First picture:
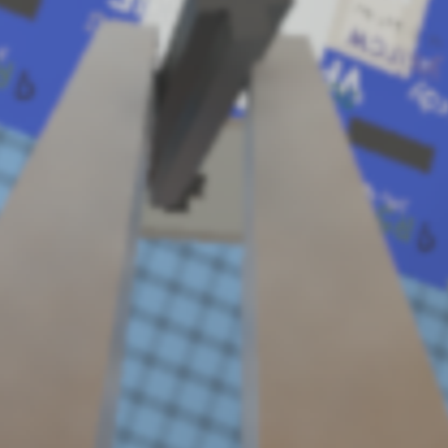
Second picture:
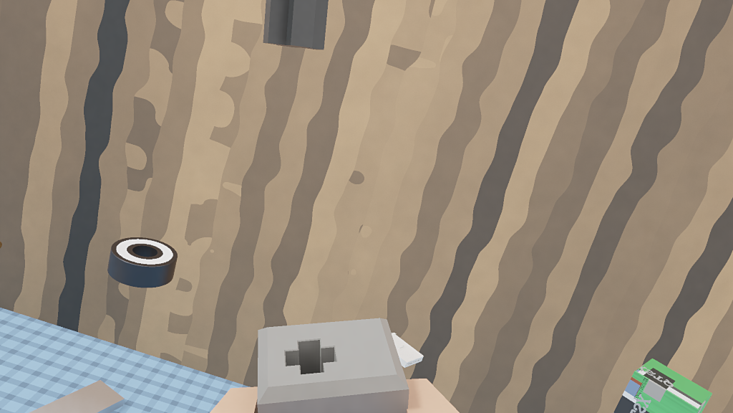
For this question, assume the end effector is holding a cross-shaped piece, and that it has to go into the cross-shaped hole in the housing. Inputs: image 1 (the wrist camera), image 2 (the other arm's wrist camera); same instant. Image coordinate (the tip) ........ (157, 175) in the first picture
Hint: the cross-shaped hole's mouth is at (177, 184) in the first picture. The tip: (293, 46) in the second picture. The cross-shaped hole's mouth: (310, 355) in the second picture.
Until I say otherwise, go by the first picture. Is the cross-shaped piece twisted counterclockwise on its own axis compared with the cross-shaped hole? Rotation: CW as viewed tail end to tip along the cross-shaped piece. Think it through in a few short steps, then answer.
Across its tip, its midline runs from (125, 179) to (189, 171)
Matched to the cross-shaped hole, that would run from (125, 172) to (190, 178)
So it's rolled about 12° counterclockwise
Answer: Yes
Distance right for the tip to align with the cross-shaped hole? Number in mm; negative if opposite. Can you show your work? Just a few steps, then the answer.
Tip at (157, 175), cross-shaped hole at (177, 184)
Gap along the axis ≈ 53.0 mm
Pushed straight in, it lands at (169, 188)
Its miss has a component of 8.0 px left
Scale that way ≈ 6.41 px/mm
Offset = 8.0 / 6.41 = 1.2 mm
Answer: 1.2
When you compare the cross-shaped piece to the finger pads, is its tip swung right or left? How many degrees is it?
7° left
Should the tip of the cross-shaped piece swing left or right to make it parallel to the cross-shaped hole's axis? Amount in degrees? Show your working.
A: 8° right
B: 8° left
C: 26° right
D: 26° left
Tip at (157, 175)
50 mm back along its center line: (220, 39)
If it were straight, that would be at (136, 151)
The difference has a component of 83.8 px right
At about 12.12 px/mm, that's 83.8 / 12.12 = 6.9 mm
Its tail end leans asin(6.9 / 50) = 8° that way, so its tip points left
Answer: A
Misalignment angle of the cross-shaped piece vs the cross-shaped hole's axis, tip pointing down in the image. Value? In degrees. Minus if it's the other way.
11
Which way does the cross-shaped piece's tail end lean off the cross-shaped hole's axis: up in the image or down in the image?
Up
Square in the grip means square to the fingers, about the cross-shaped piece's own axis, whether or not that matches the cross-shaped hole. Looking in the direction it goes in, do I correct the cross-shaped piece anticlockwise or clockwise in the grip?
clockwise
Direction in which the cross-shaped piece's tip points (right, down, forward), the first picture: [-0.11, 0.39, 0.91]
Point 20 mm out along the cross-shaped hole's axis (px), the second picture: (307, 256)
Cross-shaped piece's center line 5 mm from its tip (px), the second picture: (296, 7)
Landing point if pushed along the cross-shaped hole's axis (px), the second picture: (304, 359)
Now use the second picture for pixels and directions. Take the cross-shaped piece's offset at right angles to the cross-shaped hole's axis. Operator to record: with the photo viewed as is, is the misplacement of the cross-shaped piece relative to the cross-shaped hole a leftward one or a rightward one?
Leftward
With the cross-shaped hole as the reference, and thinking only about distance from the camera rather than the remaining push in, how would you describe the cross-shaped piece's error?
Closer to the camera than the target
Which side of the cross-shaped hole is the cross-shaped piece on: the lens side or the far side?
the lens side
